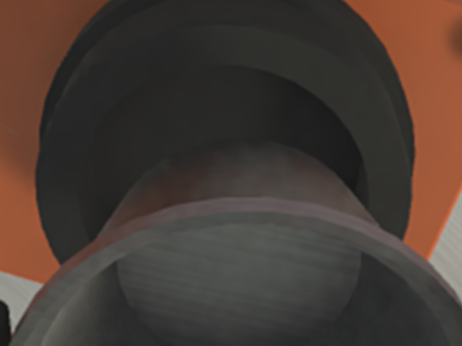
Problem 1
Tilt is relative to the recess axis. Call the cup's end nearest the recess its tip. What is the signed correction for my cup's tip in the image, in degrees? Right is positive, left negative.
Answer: 3°
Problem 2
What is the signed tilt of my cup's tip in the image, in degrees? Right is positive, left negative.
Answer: -3°
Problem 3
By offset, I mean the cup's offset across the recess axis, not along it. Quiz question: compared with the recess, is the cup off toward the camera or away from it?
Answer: Toward it
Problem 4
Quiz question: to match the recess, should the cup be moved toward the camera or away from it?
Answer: Away from it
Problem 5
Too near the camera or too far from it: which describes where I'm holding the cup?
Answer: Too near the camera.
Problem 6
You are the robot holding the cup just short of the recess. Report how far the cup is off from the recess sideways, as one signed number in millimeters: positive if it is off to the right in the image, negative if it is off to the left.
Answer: +2.3 mm
